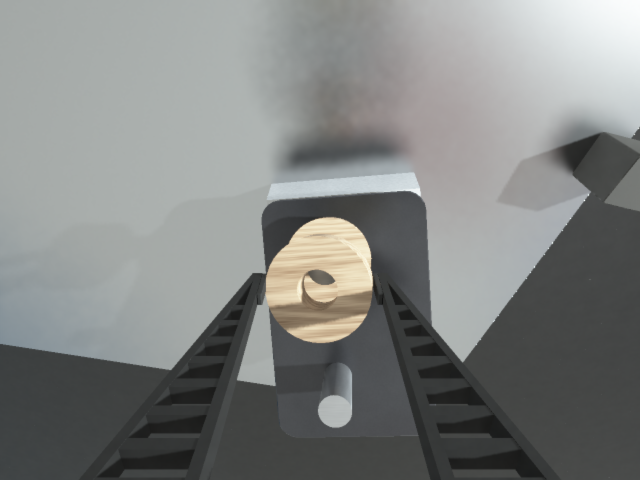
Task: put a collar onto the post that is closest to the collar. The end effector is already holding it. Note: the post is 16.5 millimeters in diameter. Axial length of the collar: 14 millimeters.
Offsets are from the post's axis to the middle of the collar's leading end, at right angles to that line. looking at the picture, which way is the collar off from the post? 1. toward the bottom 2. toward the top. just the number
1
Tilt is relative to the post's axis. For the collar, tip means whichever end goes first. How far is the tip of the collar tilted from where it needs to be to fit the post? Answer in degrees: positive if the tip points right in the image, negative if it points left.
+5°
